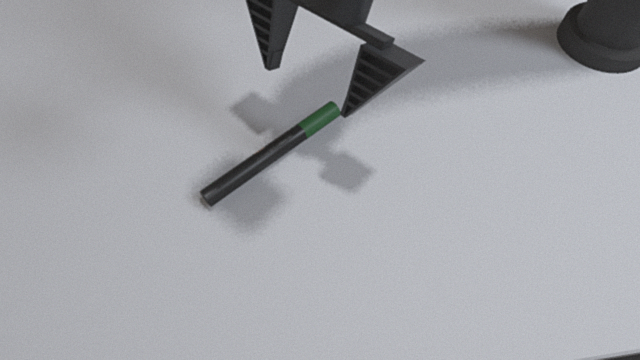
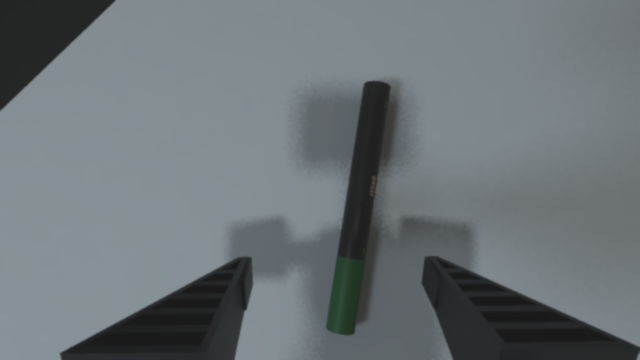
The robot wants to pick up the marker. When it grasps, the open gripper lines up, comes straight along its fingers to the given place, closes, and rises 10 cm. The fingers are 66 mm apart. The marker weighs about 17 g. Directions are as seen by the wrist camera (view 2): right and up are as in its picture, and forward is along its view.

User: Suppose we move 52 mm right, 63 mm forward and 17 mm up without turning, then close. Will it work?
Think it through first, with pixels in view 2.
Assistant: Open fingertips: (366, 211) and (483, 211)
Their height above the table: 11 mm
Way in: a finger hits the marker at (358, 227).
Answer: No

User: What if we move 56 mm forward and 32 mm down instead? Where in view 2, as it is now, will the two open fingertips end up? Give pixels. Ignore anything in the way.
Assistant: (272, 303) and (393, 302)

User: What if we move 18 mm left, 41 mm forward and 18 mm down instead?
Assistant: (231, 286) and (364, 285)
